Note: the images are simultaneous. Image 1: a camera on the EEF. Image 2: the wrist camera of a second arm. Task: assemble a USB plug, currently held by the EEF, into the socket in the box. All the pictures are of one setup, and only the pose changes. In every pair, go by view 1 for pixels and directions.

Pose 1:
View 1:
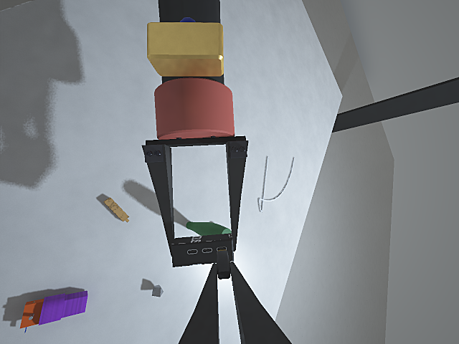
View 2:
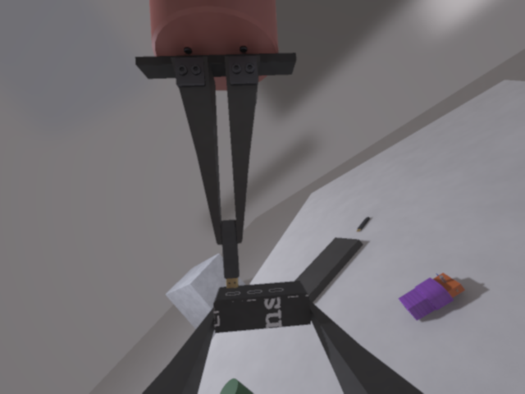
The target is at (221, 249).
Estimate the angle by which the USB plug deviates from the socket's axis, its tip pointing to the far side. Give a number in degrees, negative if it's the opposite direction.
0
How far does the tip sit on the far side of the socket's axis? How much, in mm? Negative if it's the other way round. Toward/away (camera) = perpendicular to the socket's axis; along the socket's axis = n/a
0.1

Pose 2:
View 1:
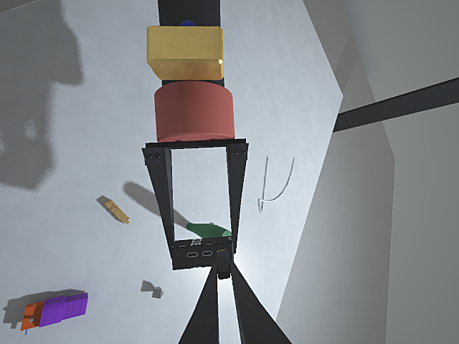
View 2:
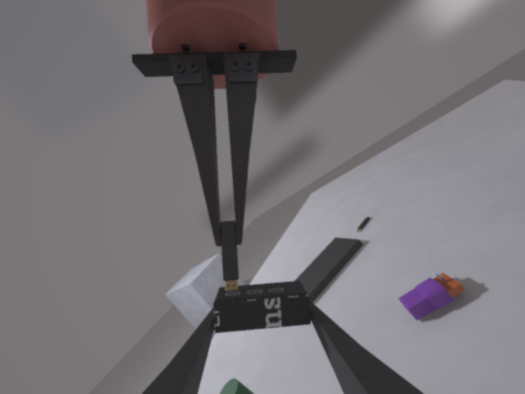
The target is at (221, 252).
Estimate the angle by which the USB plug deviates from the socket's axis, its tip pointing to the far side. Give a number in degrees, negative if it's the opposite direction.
0
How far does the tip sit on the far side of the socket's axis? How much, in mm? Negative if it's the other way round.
-2.7

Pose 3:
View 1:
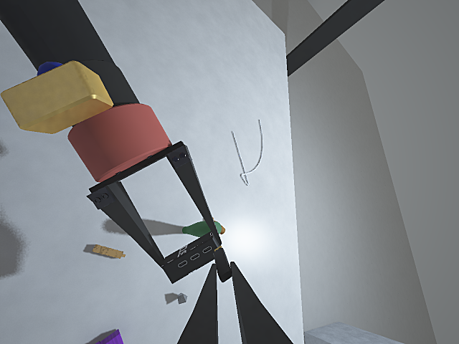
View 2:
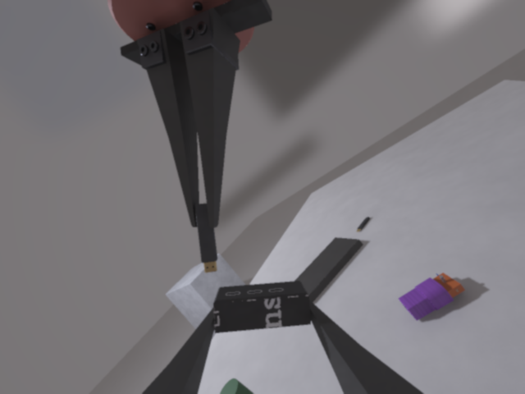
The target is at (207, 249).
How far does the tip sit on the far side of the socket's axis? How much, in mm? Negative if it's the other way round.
-7.9

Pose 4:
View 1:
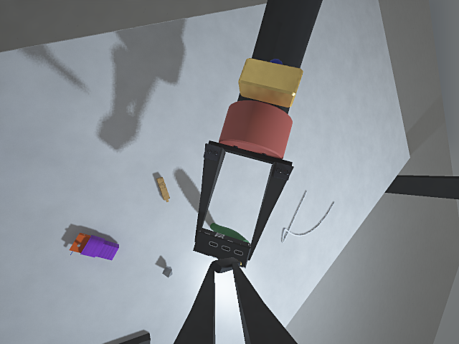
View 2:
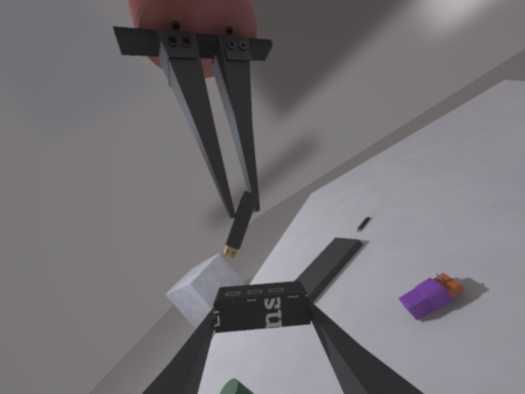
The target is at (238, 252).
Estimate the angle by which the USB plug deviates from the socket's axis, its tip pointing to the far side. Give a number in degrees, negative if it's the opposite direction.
10
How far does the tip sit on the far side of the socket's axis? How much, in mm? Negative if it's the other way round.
1.1

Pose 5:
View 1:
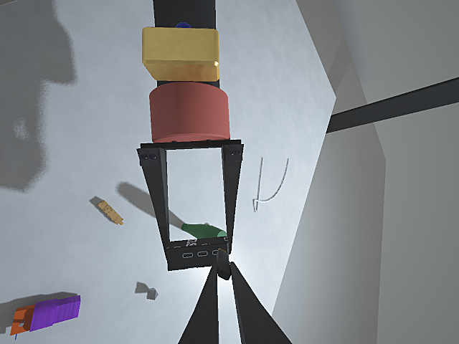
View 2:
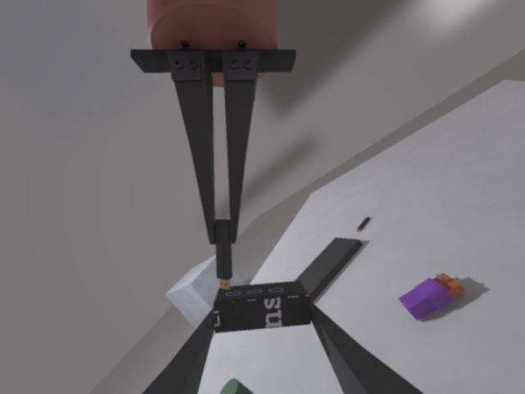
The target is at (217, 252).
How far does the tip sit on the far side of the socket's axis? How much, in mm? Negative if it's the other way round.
-2.8

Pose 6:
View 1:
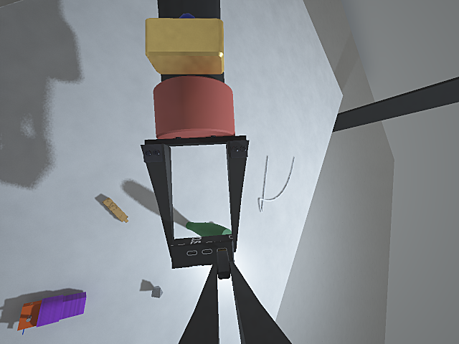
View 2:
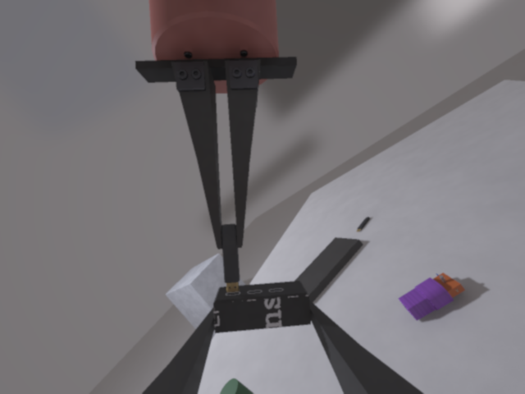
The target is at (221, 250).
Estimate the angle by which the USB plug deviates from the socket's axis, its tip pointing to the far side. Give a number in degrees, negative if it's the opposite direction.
0
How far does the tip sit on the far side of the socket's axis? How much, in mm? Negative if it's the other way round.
0.0
